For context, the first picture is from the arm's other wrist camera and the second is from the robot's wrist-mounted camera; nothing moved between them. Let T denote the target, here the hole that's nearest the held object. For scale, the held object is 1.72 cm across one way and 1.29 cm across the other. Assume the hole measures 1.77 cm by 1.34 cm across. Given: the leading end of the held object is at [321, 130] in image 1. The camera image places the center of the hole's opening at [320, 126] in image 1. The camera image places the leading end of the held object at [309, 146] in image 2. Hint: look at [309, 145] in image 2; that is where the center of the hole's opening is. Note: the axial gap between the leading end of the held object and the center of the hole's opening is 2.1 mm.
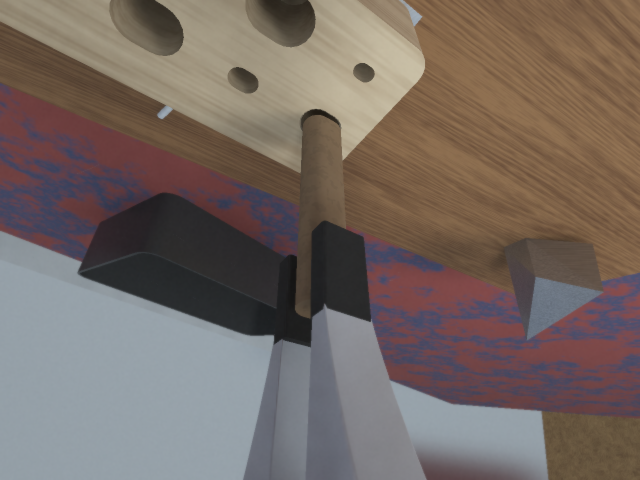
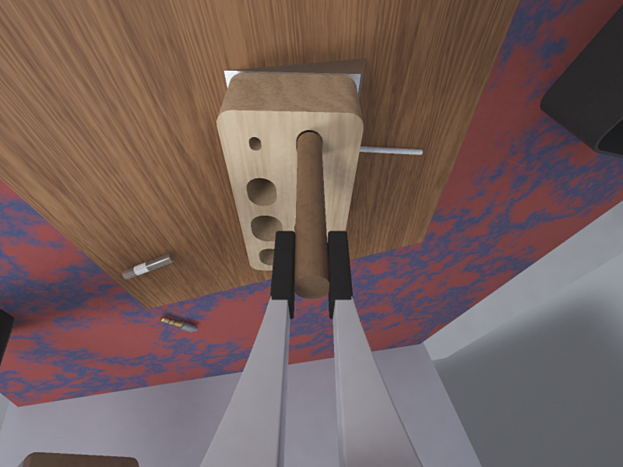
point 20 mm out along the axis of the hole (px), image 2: [309, 169]
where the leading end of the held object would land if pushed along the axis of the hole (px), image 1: [321, 127]
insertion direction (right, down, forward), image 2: [0.00, -0.79, 0.62]
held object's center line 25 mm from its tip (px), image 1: [322, 169]
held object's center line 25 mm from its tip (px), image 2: [310, 176]
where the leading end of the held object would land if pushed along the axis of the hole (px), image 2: [309, 143]
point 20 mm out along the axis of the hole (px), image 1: [320, 156]
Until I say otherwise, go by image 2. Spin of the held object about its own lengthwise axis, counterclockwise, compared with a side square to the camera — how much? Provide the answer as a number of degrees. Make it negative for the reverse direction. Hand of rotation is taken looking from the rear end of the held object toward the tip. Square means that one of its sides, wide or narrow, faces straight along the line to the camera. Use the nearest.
-1
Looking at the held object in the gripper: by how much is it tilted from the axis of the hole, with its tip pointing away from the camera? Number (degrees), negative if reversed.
1
